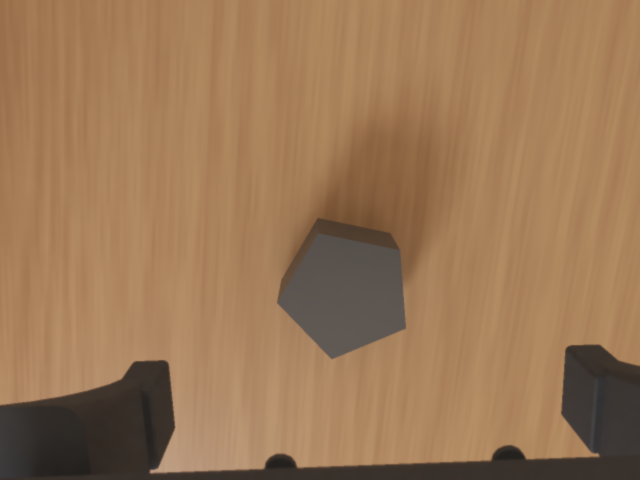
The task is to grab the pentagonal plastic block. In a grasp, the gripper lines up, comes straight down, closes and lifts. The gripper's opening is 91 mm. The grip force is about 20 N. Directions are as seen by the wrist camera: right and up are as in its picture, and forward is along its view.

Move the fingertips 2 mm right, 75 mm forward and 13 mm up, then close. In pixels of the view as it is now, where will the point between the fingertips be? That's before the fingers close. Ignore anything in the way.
(355, 300)

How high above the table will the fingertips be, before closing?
23 mm

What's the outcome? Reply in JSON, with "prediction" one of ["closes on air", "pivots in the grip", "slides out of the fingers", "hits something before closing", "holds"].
{"prediction": "holds"}
